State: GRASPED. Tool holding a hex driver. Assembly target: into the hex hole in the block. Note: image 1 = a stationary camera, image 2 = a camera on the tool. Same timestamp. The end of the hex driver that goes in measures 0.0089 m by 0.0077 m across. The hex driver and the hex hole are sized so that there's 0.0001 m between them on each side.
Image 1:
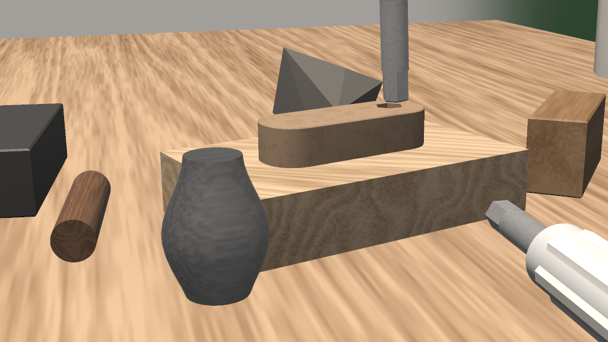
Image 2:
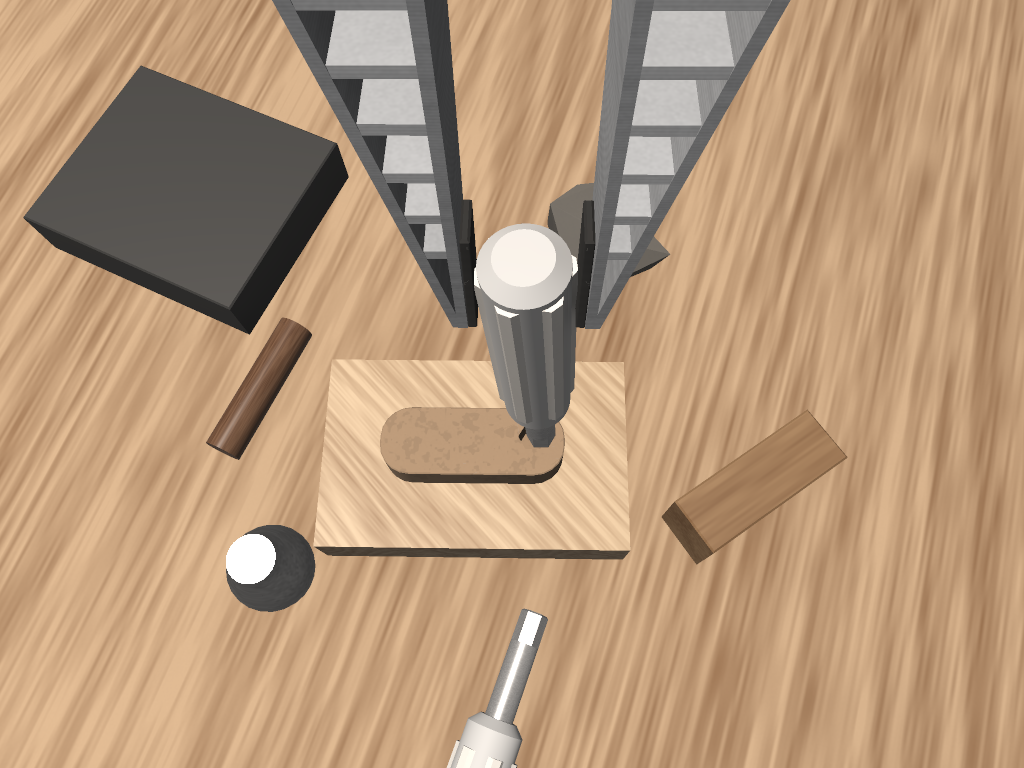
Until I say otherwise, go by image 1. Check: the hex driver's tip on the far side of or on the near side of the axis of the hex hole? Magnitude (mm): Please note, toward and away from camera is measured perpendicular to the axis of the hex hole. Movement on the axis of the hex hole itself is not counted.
far side, 1.4 mm
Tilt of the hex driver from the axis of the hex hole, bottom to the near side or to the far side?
far side
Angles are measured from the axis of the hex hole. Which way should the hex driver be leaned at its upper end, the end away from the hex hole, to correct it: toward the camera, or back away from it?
Back away from it
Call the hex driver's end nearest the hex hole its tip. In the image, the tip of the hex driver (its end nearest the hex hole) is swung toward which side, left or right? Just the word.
right
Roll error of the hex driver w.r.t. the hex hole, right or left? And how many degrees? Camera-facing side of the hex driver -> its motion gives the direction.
0 deg
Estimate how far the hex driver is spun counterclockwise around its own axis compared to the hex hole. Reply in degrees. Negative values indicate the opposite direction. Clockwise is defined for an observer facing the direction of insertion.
0
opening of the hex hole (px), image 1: (389, 105)
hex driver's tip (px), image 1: (395, 100)
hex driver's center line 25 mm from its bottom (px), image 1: (394, 23)
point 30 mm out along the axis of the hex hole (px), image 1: (390, 13)
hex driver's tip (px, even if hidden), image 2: (541, 435)
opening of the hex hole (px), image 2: (532, 436)
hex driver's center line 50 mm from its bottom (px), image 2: (535, 379)
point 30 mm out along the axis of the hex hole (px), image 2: (534, 406)
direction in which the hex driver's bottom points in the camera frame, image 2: [0.06, 0.34, 0.94]
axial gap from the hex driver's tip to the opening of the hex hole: 1.6 mm
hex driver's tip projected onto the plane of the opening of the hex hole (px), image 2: (541, 437)
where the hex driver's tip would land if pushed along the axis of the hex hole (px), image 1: (395, 104)
